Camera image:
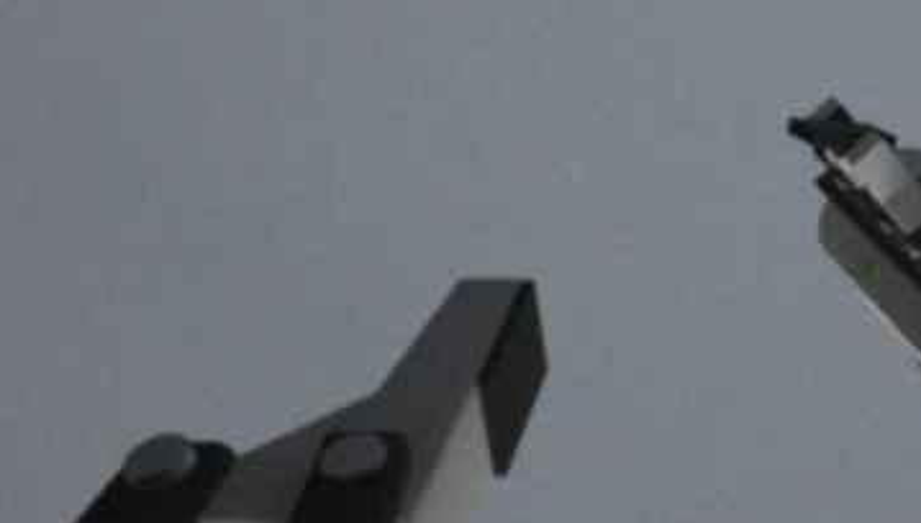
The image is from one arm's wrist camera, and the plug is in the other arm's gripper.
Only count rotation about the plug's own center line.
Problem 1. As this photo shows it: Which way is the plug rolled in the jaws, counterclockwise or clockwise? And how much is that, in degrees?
Counterclockwise, 10 degrees
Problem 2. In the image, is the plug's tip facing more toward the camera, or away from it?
Toward
